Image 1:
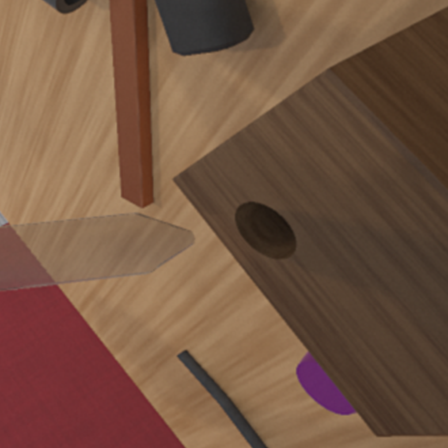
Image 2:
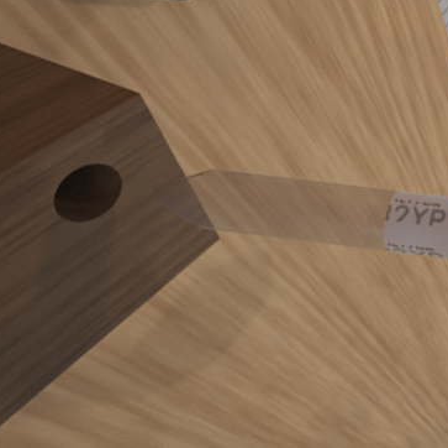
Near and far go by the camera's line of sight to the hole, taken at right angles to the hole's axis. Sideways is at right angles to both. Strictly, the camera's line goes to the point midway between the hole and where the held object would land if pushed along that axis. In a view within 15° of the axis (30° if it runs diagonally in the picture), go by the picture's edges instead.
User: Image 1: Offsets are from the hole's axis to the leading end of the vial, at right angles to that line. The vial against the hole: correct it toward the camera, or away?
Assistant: toward the camera

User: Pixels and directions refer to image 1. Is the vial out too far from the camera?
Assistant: Yes

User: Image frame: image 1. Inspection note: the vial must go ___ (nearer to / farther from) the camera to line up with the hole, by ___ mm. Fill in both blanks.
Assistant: Nearer to, 0.8 mm

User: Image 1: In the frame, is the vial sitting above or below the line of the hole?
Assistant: Above

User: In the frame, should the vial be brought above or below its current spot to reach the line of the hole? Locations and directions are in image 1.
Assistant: Below

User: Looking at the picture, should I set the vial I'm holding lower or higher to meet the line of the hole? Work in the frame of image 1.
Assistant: lower

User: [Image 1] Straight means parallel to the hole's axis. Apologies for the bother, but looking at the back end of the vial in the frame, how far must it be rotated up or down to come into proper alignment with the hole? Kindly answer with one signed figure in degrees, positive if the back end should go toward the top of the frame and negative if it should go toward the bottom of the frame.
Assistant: -18.9°

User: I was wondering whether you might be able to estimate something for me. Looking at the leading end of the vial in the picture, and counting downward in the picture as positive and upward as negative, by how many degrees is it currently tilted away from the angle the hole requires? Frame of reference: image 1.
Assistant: +18.9°

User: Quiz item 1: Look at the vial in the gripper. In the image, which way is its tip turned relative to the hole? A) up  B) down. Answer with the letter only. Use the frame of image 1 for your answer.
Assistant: B
